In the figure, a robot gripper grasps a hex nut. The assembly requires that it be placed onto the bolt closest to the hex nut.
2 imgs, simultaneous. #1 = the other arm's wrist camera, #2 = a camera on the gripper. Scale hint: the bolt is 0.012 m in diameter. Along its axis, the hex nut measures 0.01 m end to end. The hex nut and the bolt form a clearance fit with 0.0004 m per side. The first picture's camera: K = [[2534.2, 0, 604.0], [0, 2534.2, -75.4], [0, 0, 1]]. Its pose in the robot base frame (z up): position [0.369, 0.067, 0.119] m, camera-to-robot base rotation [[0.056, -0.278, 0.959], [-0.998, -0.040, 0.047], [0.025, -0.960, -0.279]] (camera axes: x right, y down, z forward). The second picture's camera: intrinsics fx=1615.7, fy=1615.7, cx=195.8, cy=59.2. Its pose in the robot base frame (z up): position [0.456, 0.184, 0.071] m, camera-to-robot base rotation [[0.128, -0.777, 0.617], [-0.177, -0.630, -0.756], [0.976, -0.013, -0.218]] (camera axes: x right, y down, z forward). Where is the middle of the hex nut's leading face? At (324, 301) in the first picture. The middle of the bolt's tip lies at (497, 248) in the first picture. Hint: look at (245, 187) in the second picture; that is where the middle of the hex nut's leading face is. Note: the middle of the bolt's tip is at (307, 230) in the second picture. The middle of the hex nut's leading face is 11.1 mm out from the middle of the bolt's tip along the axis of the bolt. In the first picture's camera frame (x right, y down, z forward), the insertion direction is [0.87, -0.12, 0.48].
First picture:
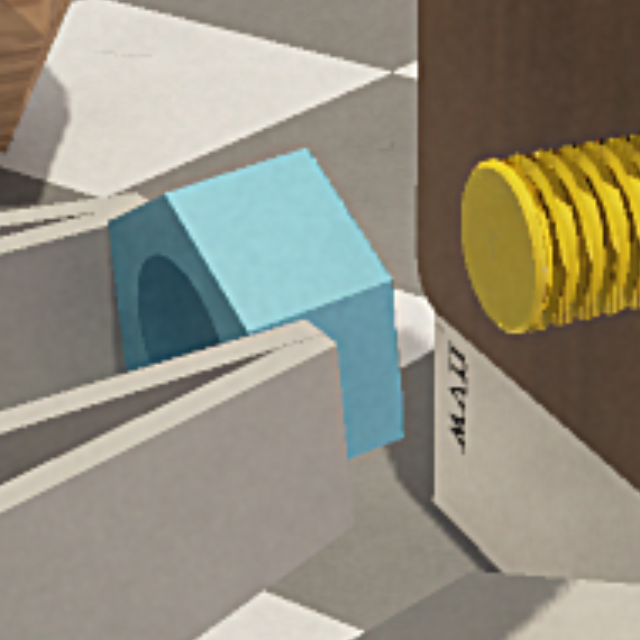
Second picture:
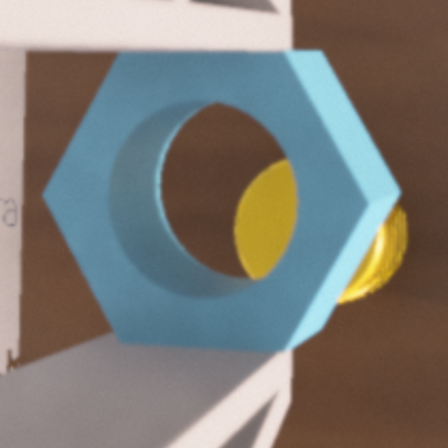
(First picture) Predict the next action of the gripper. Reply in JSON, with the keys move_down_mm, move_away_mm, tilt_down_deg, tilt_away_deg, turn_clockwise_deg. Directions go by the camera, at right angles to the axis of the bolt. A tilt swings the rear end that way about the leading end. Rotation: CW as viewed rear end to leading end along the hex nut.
{"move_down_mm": -1.2, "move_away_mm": -3.8, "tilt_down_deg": -8, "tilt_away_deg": 3, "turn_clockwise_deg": 0}

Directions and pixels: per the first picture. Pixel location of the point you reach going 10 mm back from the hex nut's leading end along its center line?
(186, 351)

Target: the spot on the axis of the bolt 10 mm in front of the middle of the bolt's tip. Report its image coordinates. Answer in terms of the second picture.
(286, 229)

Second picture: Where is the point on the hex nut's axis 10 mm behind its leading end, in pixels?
(201, 199)

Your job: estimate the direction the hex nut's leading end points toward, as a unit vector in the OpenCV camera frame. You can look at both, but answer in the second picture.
[0.31, 0.00, 0.95]

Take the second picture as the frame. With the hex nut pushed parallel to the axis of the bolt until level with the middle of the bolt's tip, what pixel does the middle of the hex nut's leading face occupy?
(272, 192)

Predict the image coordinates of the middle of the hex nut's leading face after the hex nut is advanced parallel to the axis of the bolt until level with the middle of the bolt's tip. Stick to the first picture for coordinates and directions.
(477, 270)

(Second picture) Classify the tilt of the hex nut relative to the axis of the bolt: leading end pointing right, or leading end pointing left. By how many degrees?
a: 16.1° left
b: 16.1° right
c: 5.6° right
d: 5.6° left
c

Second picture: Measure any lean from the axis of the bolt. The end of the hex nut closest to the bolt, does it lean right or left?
It leans right.
